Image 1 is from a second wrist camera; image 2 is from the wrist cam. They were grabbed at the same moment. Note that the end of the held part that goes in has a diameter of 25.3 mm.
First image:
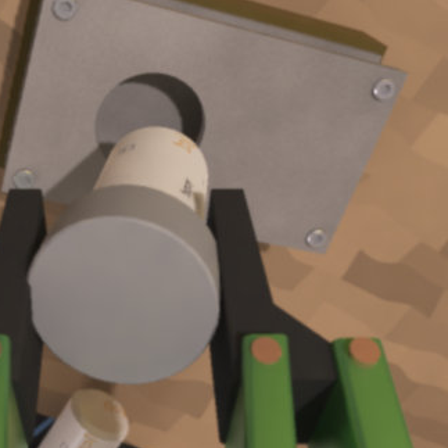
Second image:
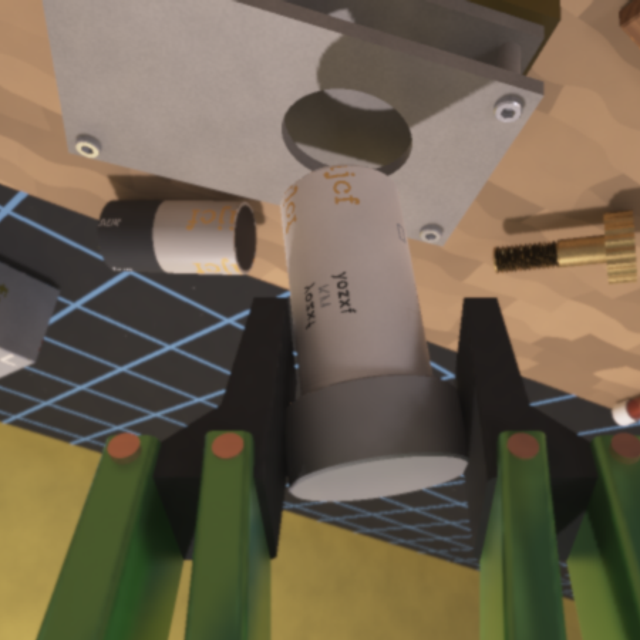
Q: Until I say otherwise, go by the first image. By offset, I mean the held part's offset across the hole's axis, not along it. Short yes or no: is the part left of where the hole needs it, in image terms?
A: Yes
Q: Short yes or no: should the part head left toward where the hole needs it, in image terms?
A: No
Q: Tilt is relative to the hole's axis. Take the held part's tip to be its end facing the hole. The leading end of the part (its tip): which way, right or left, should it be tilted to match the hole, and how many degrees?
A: Left, 12°
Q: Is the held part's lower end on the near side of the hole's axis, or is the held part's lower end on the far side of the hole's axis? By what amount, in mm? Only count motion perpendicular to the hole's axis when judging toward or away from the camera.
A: far side, 4.0 mm
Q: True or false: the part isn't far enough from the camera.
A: False
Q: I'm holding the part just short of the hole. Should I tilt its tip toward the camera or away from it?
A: Toward the camera.
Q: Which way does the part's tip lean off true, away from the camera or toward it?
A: Away
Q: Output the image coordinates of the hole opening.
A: (150, 126)
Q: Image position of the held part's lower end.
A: (157, 172)
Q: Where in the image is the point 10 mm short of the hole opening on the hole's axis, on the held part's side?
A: (155, 140)
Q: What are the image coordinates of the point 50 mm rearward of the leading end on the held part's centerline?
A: (129, 271)
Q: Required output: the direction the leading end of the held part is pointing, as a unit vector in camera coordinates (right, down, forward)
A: [0.14, -0.39, 0.91]
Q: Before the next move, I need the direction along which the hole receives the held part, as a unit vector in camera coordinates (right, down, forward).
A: [-0.10, -0.45, 0.89]
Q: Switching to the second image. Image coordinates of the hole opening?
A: (346, 139)
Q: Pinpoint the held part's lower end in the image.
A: (338, 195)
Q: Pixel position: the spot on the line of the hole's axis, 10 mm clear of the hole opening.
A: (341, 173)
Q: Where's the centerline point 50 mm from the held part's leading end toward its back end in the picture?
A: (371, 418)
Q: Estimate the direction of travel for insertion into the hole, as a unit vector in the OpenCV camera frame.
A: [0.10, -0.89, 0.45]
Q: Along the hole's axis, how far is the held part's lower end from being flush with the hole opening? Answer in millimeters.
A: 19.7 mm
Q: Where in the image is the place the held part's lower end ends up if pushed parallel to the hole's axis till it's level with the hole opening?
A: (349, 126)
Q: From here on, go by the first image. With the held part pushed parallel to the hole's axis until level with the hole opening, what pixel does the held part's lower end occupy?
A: (147, 141)
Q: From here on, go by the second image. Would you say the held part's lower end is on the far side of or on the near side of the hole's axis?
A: near side
